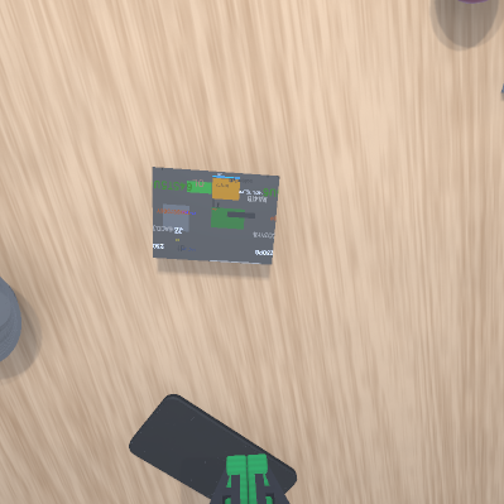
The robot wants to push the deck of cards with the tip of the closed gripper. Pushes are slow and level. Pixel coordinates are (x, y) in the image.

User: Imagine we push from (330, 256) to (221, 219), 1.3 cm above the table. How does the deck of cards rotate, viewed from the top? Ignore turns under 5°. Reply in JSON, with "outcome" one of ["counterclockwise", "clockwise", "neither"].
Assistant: {"outcome": "neither"}
